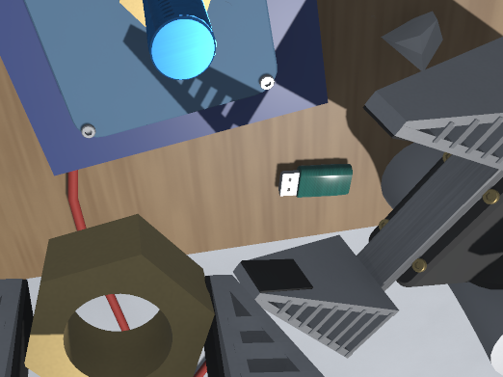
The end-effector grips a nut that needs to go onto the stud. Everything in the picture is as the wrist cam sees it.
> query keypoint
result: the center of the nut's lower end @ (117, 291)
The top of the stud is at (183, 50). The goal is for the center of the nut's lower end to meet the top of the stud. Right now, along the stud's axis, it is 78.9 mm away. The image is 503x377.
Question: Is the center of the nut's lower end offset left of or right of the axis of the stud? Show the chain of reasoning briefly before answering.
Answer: Leading end at (117, 291), stud at (183, 50)
Gap along the axis ≈ 78.9 mm
Pushed straight on, it lands at (114, 111)
Its miss has a component of 74.7 px left
Scale that way ≈ 3.36 px/mm
Offset = 74.7 / 3.36 = 22.2 mm
Answer: left

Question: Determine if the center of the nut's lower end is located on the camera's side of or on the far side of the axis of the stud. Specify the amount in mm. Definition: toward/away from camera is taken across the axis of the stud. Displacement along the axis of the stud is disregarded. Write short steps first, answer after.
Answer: Leading end at (117, 291), stud at (183, 50)
Gap along the axis ≈ 78.9 mm
Pushed straight on, it lands at (114, 111)
Its miss has a component of 53.2 px away from the camera
Scale that way ≈ 3.12 px/mm
Offset = 53.2 / 3.12 = 17.1 mm
Answer: far side, 17.1 mm

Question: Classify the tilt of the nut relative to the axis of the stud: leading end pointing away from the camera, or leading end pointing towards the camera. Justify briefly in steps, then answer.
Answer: Leading end at (117, 291)
10 mm back along its center line: (117, 318)
If it were straight, that would be at (117, 326)
The difference has a component of 7.3 px towards the camera
At about 3.56 px/mm, that's 7.3 / 3.56 = 2.1 mm
Its back end leans asin(2.1 / 10) = 12° that way, so its leading end points away from the camera
Answer: away

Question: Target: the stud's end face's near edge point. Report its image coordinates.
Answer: (180, 19)

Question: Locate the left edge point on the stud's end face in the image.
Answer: (151, 53)

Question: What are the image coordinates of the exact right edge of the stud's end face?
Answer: (214, 46)

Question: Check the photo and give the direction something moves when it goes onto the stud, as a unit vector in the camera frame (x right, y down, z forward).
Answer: [-0.05, -0.62, 0.78]

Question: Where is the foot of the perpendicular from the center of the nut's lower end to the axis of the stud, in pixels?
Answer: (220, 215)

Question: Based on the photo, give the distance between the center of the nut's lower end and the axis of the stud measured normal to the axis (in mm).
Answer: 28.0 mm
